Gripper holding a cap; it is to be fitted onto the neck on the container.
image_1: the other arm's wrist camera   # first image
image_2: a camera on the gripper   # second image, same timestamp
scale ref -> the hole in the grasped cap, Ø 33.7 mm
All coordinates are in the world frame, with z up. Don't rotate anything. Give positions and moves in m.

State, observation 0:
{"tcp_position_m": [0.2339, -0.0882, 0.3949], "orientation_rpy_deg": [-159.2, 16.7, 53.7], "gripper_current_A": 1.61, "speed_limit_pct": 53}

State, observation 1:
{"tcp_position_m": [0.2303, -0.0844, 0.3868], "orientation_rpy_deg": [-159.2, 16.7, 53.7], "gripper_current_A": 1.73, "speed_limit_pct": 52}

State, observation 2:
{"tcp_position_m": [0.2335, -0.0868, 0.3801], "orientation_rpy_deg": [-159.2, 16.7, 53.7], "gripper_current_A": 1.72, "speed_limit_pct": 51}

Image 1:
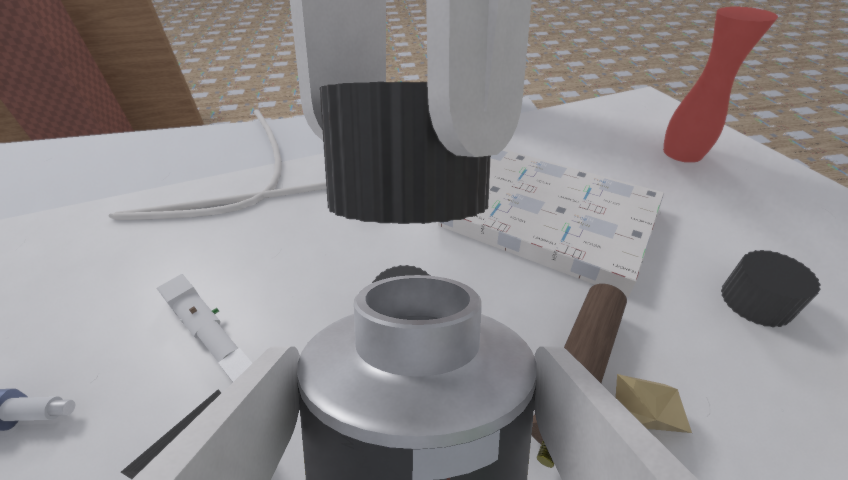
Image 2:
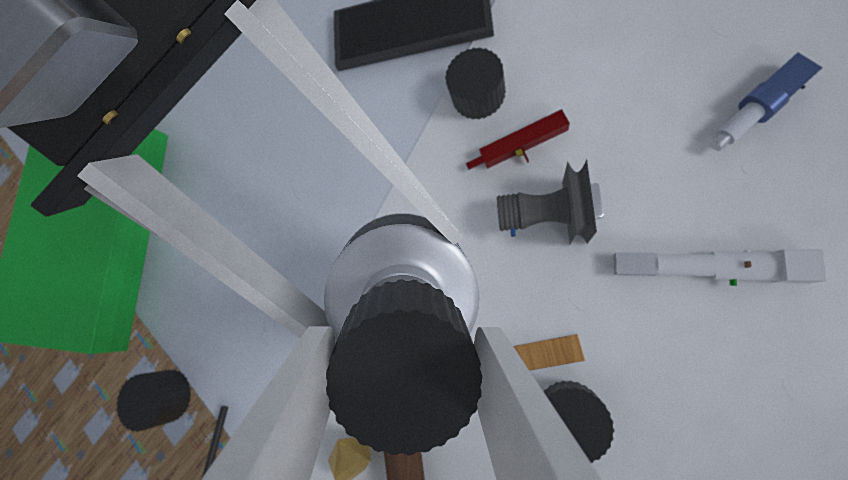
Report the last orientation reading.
[-159.2, 16.7, 53.7]
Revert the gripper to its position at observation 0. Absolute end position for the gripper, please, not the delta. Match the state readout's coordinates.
[0.2339, -0.0882, 0.3949]
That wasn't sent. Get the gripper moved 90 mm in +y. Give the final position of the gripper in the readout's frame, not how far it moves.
[0.2335, 0.0032, 0.3801]
